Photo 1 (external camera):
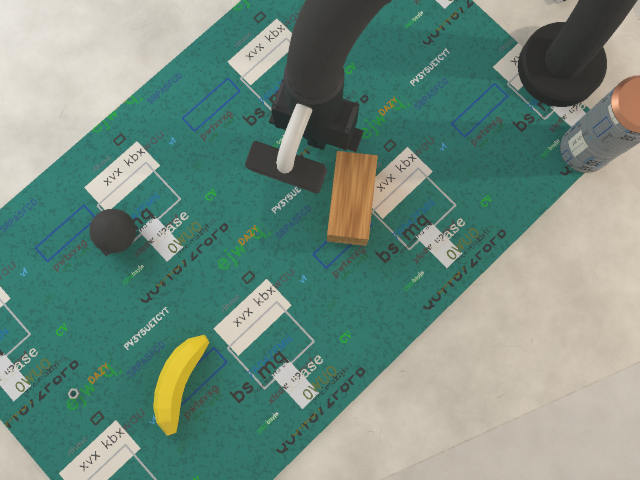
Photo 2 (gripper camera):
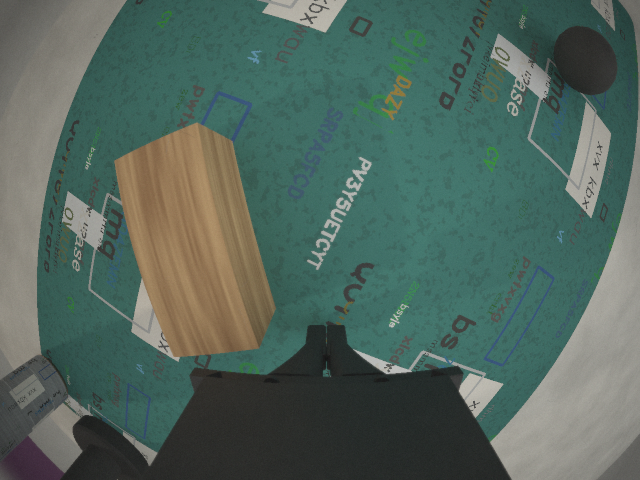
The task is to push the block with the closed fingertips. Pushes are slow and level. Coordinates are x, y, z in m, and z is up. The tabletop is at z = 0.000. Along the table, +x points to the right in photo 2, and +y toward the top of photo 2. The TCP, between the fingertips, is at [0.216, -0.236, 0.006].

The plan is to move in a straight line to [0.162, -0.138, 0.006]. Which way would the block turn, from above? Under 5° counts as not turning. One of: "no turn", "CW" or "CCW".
CCW

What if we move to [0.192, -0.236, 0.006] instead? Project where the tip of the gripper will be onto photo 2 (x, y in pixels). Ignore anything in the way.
[278, 331]

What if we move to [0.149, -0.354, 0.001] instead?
[234, 453]
